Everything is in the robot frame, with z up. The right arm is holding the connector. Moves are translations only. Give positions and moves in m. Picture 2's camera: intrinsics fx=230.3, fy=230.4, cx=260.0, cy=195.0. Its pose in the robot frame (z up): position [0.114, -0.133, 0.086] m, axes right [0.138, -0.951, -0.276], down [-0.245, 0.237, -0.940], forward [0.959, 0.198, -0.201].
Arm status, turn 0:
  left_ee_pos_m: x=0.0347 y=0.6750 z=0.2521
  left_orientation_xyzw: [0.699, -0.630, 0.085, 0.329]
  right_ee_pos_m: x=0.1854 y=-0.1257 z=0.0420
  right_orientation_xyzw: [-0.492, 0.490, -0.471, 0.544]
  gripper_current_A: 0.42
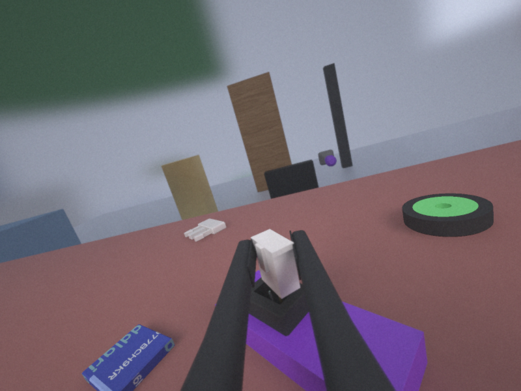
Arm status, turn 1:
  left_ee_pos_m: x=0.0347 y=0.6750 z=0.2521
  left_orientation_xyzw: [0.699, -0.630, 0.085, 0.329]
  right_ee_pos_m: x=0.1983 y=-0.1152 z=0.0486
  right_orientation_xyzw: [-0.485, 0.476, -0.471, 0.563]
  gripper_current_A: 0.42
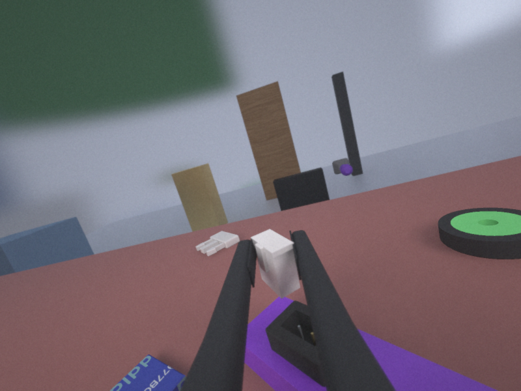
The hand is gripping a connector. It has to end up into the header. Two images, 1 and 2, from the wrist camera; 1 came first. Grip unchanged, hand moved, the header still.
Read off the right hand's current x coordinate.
0.1983 m

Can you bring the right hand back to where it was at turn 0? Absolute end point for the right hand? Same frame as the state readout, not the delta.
x=0.1854 y=-0.1257 z=0.0420

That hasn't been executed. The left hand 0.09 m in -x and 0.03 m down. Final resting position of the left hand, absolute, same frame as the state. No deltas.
x=-0.0553 y=0.6750 z=0.2221
